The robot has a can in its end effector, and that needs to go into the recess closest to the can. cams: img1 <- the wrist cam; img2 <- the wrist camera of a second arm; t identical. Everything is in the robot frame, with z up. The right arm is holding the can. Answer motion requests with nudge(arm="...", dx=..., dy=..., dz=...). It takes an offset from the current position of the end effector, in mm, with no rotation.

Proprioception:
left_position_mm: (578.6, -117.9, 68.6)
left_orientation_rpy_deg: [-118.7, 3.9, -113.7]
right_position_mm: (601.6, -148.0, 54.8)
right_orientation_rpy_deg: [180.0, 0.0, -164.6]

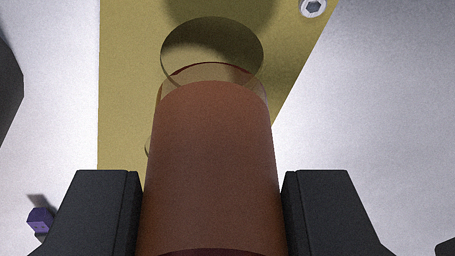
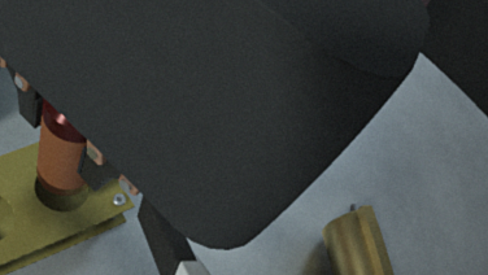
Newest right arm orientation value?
[180.0, 0.0, -164.6]
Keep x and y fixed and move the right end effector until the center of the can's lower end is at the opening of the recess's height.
nudge(arm="right", dx=0.0, dy=0.0, dz=-12.5)
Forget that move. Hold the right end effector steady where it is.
nudge(arm="right", dx=0.0, dy=0.0, dz=0.0)
